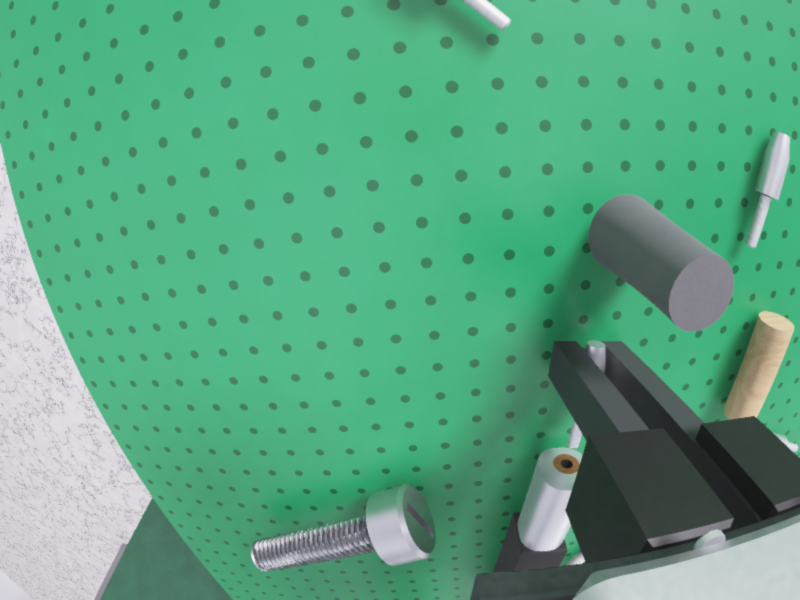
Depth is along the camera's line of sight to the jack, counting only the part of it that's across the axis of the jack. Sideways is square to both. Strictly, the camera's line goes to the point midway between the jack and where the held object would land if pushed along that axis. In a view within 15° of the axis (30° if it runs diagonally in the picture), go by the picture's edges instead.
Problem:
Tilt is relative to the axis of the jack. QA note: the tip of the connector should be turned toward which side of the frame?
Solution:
Left
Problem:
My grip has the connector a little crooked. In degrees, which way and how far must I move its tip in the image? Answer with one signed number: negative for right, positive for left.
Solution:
3.4°
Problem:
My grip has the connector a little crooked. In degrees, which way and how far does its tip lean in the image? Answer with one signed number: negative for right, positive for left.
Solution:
-3.4°
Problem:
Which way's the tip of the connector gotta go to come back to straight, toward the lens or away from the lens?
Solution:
Away
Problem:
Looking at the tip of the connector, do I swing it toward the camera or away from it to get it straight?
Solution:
Away
